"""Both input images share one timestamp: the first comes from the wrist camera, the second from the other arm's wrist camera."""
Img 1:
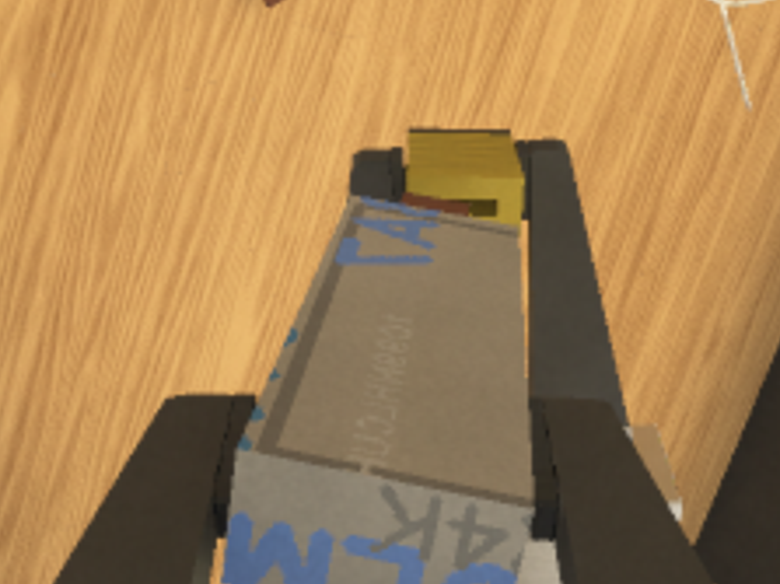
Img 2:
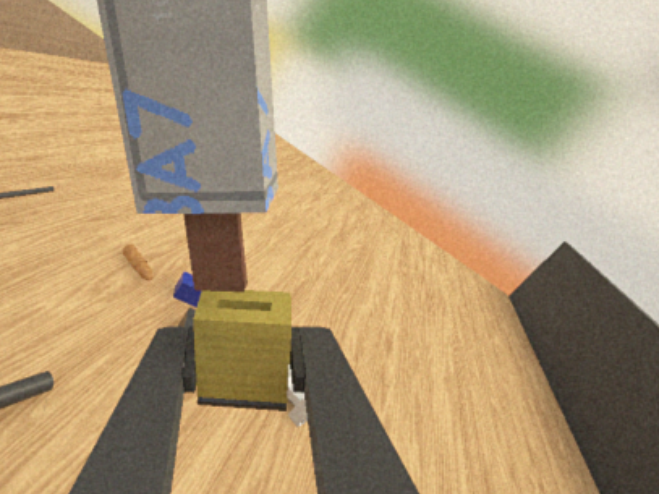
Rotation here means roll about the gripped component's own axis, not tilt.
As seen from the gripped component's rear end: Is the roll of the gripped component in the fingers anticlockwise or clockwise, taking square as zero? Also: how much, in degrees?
8.2° clockwise
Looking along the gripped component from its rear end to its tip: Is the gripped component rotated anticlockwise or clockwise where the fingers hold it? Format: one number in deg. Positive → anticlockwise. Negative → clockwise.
-8.2
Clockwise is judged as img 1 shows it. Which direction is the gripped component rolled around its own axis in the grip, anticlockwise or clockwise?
clockwise
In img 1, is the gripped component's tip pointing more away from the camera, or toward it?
away
